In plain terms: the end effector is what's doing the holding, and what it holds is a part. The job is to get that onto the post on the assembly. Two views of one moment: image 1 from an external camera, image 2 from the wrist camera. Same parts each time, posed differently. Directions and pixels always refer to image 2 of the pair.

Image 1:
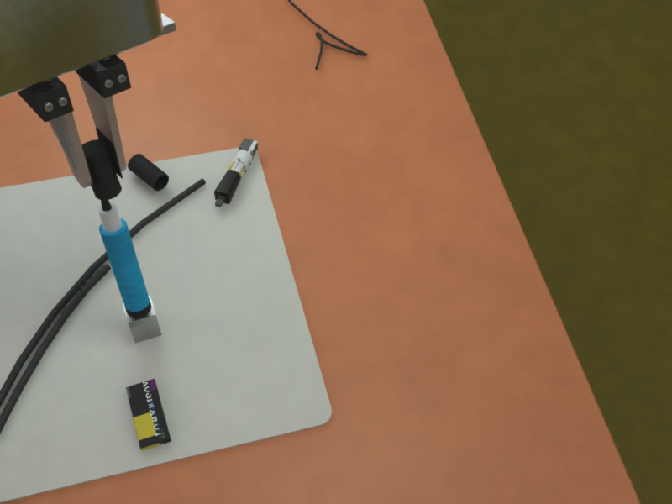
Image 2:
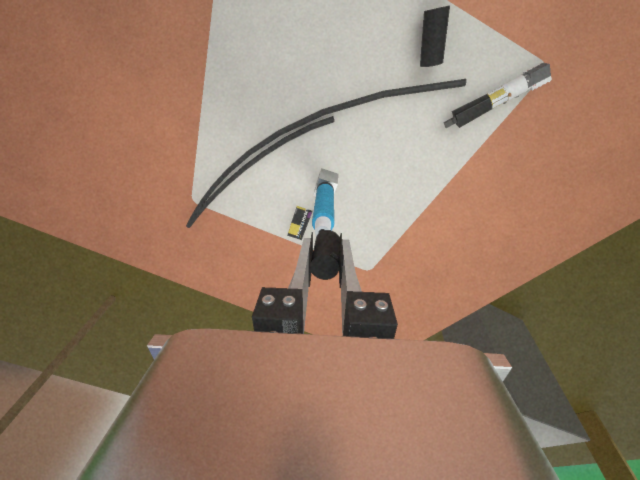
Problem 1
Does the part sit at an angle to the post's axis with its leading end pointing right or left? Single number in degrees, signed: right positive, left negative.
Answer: +2.5

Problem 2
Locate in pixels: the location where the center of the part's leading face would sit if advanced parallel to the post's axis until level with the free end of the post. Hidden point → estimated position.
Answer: (327, 239)

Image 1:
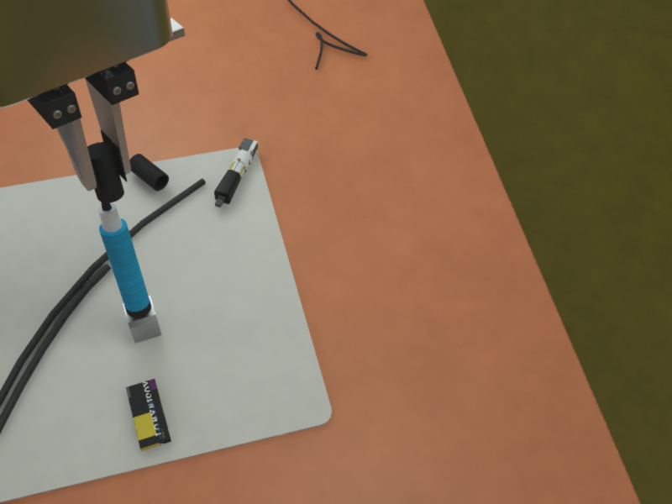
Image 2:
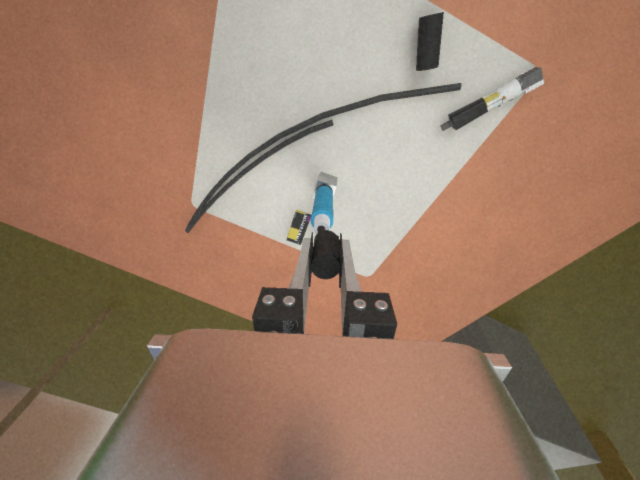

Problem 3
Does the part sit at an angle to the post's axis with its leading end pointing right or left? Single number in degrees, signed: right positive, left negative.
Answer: -0.2

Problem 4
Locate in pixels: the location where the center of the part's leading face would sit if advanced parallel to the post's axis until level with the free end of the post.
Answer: (326, 240)

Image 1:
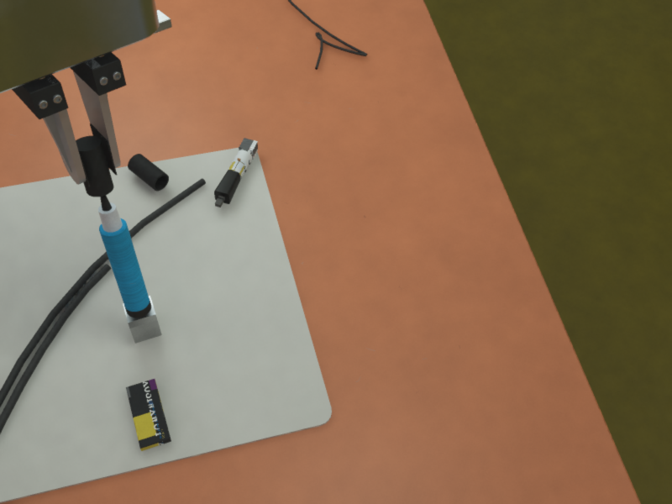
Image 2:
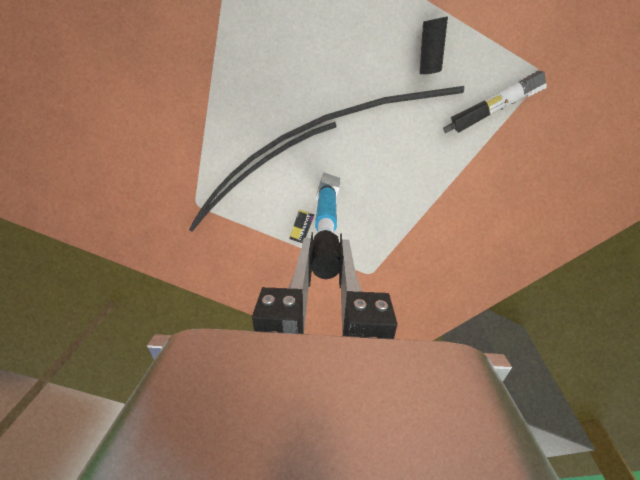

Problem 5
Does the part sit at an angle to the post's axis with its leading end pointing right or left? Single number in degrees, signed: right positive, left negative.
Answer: -1.7

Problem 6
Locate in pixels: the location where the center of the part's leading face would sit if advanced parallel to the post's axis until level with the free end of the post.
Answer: (325, 238)
